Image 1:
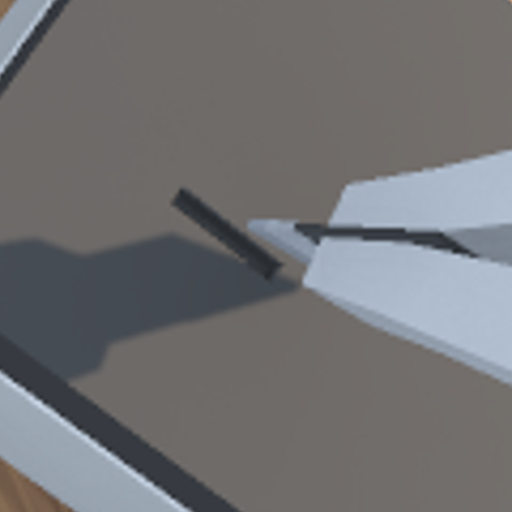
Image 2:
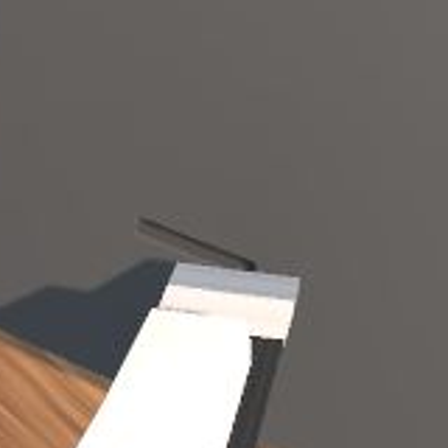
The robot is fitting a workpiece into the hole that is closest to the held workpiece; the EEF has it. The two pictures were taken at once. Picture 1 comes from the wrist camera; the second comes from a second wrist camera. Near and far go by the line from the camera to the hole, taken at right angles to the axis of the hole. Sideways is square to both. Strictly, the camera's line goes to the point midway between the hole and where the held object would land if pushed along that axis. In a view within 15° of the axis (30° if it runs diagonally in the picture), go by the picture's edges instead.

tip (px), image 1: [295, 252]
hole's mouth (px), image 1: [226, 234]
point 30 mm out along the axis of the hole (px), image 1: [333, 199]
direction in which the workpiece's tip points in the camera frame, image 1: [-0.38, -0.04, 0.93]
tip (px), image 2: [238, 274]
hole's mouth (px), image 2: [193, 248]
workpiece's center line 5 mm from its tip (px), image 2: [228, 303]
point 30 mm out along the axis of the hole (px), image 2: [64, 405]
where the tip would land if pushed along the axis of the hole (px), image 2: [252, 256]
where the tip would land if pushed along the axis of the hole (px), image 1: [281, 255]
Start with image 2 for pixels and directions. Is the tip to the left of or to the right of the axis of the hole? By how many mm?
right, 6 mm
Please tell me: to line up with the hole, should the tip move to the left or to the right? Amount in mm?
left, 6 mm
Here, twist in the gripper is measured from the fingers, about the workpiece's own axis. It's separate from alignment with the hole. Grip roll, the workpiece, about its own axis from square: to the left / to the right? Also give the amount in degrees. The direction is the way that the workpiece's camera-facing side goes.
0°
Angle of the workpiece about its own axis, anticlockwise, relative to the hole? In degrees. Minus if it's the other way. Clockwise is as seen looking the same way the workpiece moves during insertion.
10
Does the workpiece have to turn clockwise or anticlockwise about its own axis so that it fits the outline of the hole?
clockwise
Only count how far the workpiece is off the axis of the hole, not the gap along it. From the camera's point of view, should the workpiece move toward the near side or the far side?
Toward the far side.
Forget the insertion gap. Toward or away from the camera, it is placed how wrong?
Too much toward the camera
